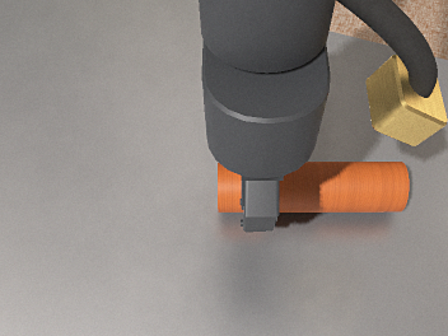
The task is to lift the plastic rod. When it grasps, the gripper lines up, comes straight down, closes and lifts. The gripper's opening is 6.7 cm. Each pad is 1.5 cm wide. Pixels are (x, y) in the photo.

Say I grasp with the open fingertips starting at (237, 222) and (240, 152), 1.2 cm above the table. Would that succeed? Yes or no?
Yes
